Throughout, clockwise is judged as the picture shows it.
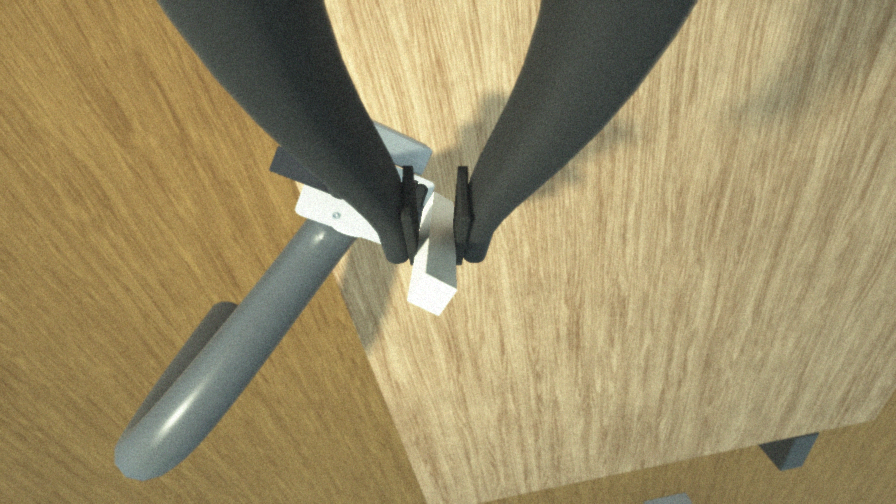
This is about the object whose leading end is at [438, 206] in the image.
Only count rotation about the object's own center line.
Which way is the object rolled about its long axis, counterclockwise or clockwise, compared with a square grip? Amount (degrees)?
Clockwise, 31°
